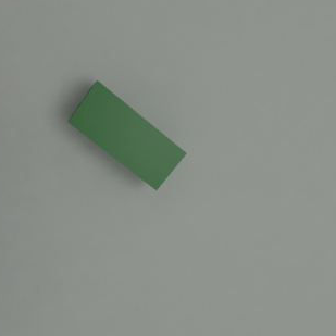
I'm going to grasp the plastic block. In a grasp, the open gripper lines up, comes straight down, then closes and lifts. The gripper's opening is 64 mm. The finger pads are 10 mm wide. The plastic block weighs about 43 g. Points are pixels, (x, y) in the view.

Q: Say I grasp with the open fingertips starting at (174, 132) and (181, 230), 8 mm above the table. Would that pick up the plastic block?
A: No.
